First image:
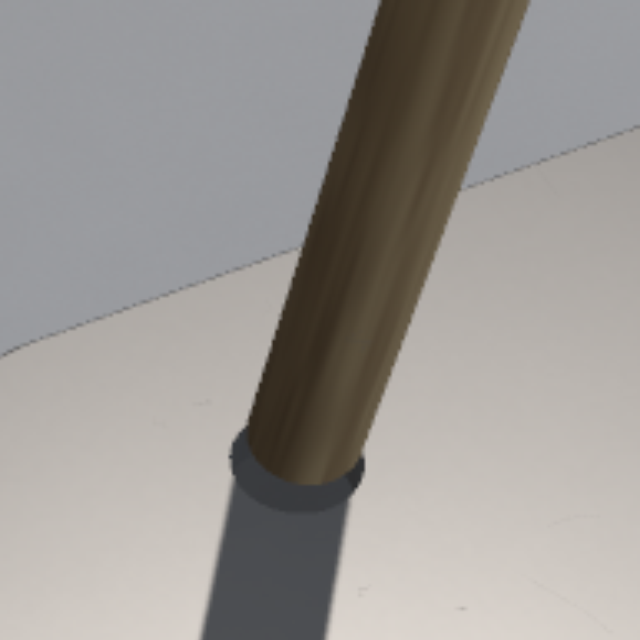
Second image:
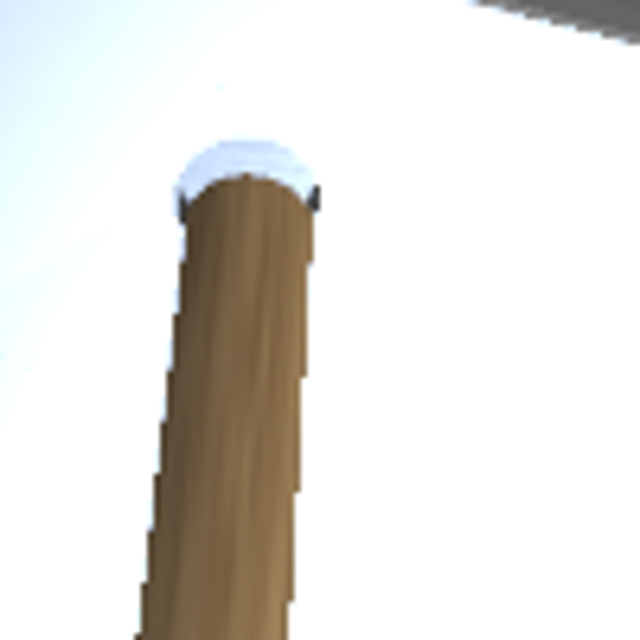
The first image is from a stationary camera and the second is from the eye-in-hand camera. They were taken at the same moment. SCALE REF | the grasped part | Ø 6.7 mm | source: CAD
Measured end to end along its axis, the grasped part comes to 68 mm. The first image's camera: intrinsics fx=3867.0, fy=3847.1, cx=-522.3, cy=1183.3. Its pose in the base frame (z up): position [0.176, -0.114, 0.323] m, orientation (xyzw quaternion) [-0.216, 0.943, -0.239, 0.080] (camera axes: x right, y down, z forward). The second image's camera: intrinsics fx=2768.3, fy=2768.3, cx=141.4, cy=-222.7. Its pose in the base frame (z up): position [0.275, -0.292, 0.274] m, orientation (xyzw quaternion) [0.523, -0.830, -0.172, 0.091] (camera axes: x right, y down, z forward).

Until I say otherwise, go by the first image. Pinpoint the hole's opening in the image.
x=297, y=461

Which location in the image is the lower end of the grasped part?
x=303, y=438

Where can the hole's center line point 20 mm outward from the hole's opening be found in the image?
x=349, y=216

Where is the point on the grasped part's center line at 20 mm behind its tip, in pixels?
x=374, y=233

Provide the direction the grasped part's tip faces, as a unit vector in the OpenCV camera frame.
[0.02, 0.36, 0.93]

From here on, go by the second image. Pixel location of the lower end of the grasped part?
x=250, y=219

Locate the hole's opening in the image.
x=247, y=199

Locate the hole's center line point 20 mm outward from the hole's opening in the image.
x=250, y=426

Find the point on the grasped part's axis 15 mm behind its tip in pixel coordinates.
x=232, y=420

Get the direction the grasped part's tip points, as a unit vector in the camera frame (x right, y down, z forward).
[0.09, -0.50, 0.86]

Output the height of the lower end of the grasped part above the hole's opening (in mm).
1.9

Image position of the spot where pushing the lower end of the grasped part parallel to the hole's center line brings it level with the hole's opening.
x=249, y=200

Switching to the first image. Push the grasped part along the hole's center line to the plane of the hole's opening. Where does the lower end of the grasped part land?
x=299, y=460

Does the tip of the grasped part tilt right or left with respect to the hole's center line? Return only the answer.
Left

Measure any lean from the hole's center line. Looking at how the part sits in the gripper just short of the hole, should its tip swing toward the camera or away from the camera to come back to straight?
Its tip should swing 7° toward the camera.

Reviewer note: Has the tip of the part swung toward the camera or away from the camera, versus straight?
The tip has swung 7° away from the camera.
